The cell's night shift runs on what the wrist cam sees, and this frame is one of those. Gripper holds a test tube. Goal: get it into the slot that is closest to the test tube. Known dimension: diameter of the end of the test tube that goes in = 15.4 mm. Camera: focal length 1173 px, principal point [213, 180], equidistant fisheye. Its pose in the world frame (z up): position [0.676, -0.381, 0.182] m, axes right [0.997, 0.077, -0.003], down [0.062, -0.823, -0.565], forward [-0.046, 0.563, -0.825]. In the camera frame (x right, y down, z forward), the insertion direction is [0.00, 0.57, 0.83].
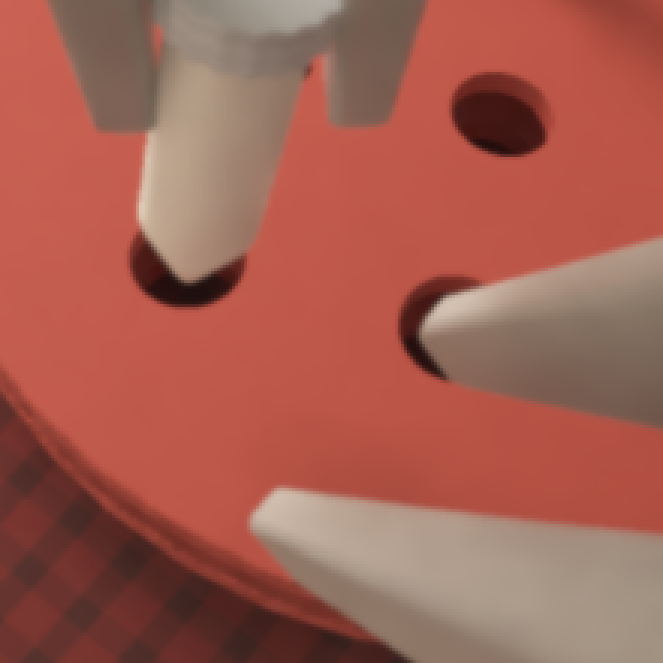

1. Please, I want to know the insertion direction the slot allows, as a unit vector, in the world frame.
[0.00, 0.00, -1.00]

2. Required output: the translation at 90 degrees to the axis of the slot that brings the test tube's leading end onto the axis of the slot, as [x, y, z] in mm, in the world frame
[-1.8, 14.0, 0.0]

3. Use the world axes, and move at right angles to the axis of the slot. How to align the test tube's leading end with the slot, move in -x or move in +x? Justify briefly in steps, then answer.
Move right ≈ -0.1 mm, along [0.99, 0.13, 0.00]
Move away from the camera ≈ 14.1 mm, along [-0.13, 0.99, 0.00]
x: -0.1 × 0.99 + 14.1 × -0.13 = -1.9 mm
Final answer: -x

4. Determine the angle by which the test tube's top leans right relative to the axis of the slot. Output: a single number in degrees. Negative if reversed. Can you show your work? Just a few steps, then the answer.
Lower end at [188, 269]
50 mm back along its center line: [242, 16]
If it were straight, that would be at [178, 15]
The difference has a component of 64.2 px right
At about 10.05 px/mm, that's 64.2 / 10.05 = 6.4 mm
Its top leans asin(6.4 / 50) = 7° that way, so its lower end points left
Final answer: 7

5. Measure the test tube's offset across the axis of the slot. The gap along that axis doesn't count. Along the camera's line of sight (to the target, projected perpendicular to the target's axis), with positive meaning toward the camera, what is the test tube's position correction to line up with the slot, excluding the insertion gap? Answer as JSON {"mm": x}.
{"mm": -14.1}

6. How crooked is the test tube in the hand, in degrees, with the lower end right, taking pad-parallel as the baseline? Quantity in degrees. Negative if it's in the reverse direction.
-9

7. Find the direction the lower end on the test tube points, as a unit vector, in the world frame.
[-0.13, -0.02, -0.99]

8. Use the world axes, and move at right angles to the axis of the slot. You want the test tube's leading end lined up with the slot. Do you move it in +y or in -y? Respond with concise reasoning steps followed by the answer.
Move right ≈ -0.1 mm, along [0.99, 0.13, 0.00]
Move away from the camera ≈ 14.1 mm, along [-0.13, 0.99, 0.00]
y: -0.1 × 0.13 + 14.1 × 0.99 = 13.9 mm
Final answer: +y

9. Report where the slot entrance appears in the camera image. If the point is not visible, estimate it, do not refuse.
[187, 257]

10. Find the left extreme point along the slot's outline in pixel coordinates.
[128, 259]

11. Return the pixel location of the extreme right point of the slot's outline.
[246, 254]

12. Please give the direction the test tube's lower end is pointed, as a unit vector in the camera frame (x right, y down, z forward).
[-0.13, 0.57, 0.81]

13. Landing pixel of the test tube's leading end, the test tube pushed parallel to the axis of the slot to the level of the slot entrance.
[191, 338]
